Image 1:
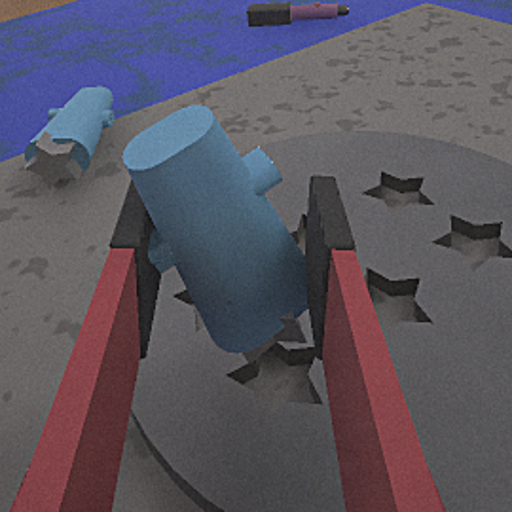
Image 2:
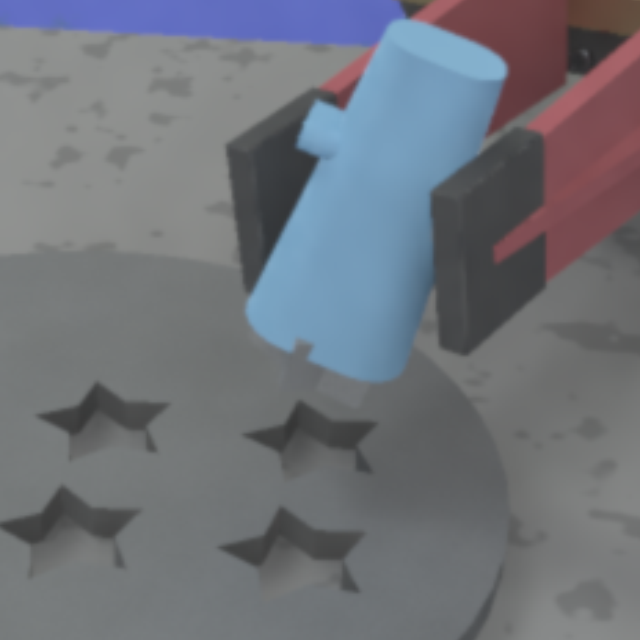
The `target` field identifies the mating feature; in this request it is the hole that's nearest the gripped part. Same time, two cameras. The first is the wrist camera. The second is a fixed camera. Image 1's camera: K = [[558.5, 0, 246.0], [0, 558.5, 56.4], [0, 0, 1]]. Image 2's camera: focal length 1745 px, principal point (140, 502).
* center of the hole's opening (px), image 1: (278, 374)
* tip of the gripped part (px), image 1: (271, 317)
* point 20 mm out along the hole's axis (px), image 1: (270, 313)
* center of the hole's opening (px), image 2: (315, 441)
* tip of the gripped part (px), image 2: (312, 366)
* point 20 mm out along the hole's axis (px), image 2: (322, 340)
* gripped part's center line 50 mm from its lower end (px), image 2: (427, 97)
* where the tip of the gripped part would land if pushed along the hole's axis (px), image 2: (307, 447)
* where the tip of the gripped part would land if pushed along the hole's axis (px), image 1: (277, 365)
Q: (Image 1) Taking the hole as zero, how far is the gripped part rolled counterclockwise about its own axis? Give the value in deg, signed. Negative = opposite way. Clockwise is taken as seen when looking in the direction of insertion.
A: -8
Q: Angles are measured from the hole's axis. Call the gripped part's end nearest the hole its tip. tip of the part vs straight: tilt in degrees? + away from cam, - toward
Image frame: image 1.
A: +7°
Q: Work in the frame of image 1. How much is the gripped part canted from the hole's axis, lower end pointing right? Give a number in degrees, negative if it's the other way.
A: 15
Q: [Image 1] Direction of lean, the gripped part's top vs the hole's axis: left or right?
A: left
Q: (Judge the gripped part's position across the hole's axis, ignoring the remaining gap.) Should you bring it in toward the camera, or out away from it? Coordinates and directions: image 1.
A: In toward the camera
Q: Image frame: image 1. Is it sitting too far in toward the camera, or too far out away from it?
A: Too far out away from it
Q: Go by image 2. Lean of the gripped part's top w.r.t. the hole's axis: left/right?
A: right
